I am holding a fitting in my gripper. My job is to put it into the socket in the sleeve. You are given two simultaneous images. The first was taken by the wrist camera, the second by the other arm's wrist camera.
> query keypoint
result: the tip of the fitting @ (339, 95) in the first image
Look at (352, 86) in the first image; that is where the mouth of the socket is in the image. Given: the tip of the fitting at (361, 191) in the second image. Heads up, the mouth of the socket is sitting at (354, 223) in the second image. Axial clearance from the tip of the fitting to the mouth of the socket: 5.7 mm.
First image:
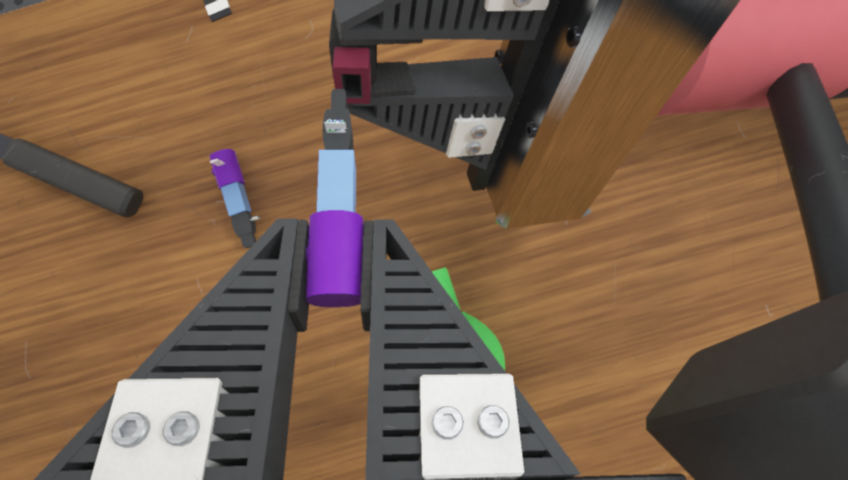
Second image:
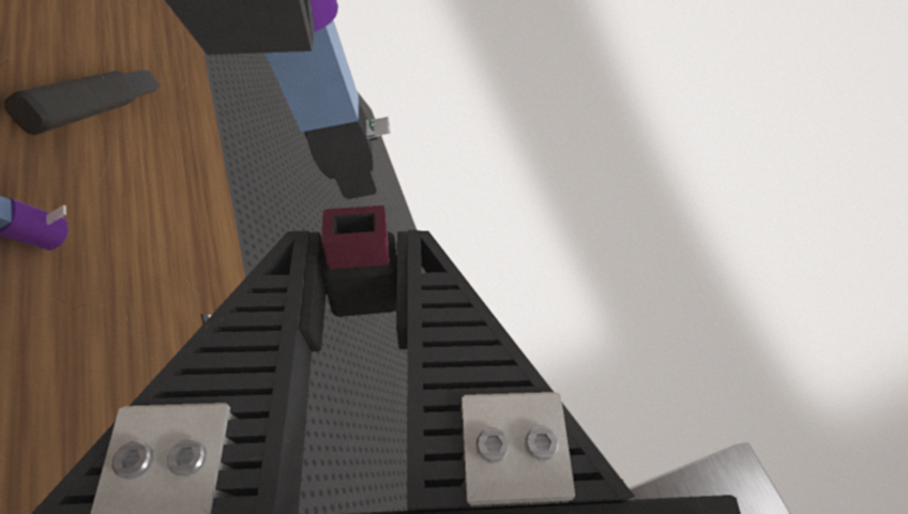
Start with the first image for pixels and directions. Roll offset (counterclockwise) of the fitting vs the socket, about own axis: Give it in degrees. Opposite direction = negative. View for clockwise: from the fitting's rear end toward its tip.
0
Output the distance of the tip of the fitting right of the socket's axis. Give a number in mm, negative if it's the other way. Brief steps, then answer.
Tip at (339, 95), socket at (352, 86)
Gap along the axis ≈ 5.7 mm
Pushed straight in, it lands at (340, 80)
Its miss has a component of 11.6 px left
Scale that way ≈ 3.89 px/mm
Offset = 11.6 / 3.89 = 3.0 mm
Final answer: -3.0
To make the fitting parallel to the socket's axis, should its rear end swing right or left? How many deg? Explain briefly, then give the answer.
Tip at (339, 95)
50 mm back along its center line: (335, 286)
If it were straight, that would be at (326, 272)
The difference has a component of 10.2 px right
At about 4.85 px/mm, that's 10.2 / 4.85 = 2.1 mm
Its rear end leans asin(2.1 / 50) = 2° that way, so its tip points left
Final answer: Left, 2 degrees
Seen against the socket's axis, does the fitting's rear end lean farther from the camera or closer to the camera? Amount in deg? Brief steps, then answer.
Tip at (339, 95)
50 mm back along its center line: (335, 286)
If it were straight, that would be at (326, 272)
The difference has a component of 16.8 px farther from the camera
At about 2.04 px/mm, that's 16.8 / 2.04 = 8.2 mm
Its rear end leans asin(8.2 / 50) = 9° that way, so its tip points closer to the camera
Final answer: Farther, 9 degrees
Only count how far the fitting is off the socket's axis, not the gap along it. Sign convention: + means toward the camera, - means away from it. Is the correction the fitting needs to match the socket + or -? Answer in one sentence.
The correction is -.
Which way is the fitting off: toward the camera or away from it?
Toward the camera, 1.7 mm.
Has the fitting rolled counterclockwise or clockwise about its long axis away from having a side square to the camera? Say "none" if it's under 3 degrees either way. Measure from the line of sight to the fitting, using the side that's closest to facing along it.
Counterclockwise
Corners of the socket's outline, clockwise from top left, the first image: (342, 75), (359, 75), (361, 97), (344, 96)
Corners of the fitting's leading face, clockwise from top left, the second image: (347, 189), (374, 184), (375, 194), (347, 199)
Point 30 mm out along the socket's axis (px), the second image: (331, 85)
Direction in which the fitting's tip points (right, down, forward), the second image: [0.13, 0.62, 0.77]
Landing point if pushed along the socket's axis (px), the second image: (364, 212)
